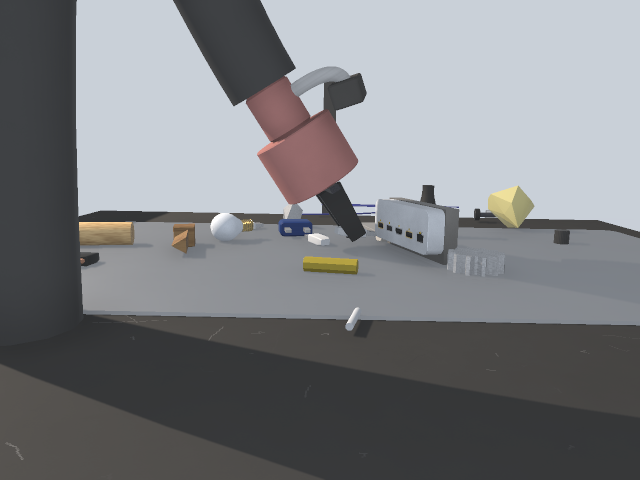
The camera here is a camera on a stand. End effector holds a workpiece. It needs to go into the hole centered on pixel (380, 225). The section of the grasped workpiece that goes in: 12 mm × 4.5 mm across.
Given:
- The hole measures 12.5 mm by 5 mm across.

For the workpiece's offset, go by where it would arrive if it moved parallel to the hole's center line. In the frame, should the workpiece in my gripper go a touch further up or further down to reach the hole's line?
up

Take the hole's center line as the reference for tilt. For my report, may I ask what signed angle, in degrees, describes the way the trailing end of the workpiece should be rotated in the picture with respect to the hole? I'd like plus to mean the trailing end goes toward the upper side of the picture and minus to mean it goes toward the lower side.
-6°

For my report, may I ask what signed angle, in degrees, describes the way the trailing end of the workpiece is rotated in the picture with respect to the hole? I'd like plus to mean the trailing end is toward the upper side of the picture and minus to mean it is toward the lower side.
+6°

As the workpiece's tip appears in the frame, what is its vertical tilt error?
Tip tilted down
